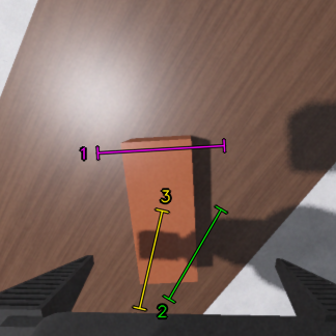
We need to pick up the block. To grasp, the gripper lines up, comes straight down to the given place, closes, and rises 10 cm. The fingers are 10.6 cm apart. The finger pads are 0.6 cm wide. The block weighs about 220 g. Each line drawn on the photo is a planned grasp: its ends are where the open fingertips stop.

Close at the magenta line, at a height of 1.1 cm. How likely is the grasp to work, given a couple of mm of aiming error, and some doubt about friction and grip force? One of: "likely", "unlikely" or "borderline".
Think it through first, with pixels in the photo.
Open fingertips: [97, 153] and [224, 145]
Way in: clear.
The fingers overlap it by 2.9 cm from their tips.
Width at the pads: 5.0 cm
Once gripped, the pads press on it head-on.
Weight: about 220 g
Center of mass: [165, 210], 5.1 cm horizontally from the middle of where it's gripped
The pads can hold that.
Answer: likely
